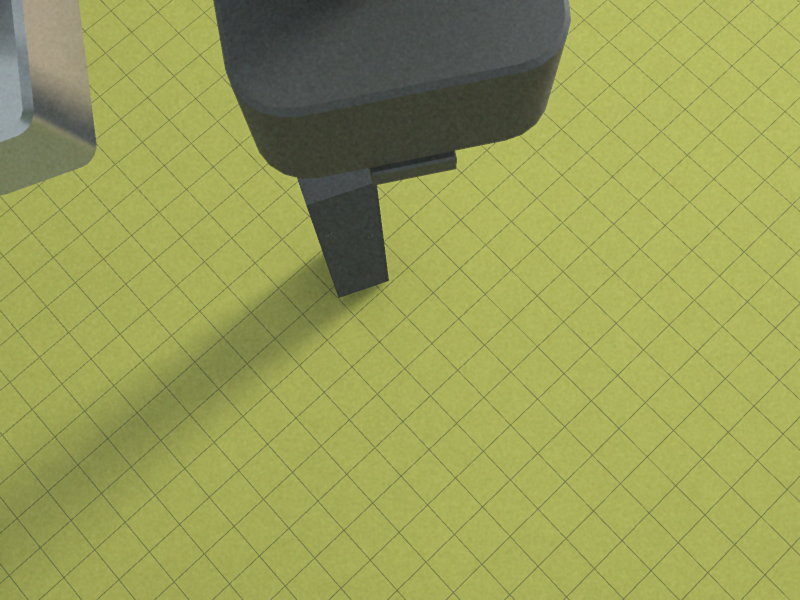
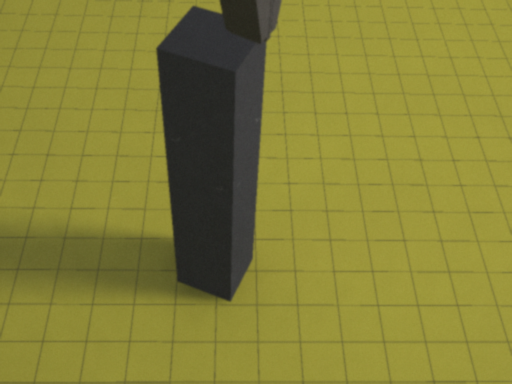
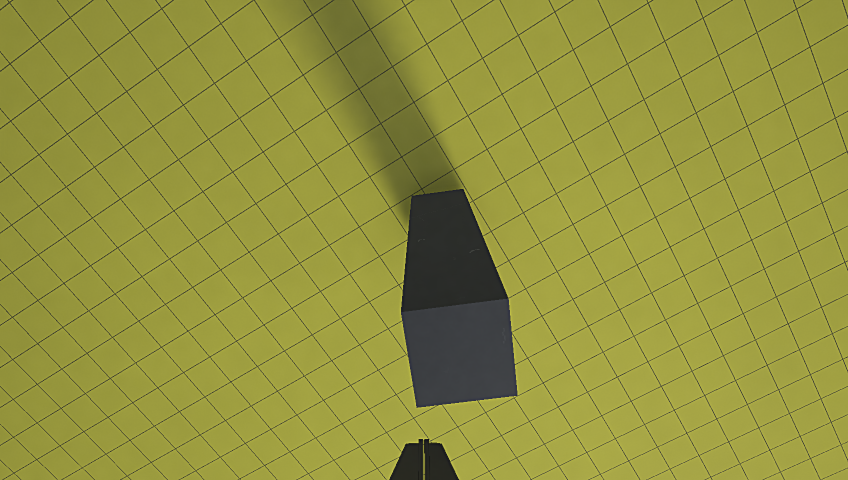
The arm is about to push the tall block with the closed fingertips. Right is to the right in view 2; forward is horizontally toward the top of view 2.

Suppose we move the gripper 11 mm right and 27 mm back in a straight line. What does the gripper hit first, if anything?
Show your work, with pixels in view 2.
Path of the gripper's tip: (250, 33) to (293, 101)
Height above the table: 141 mm to 141 mm
Nothing is in the way.
Answer: Nothing
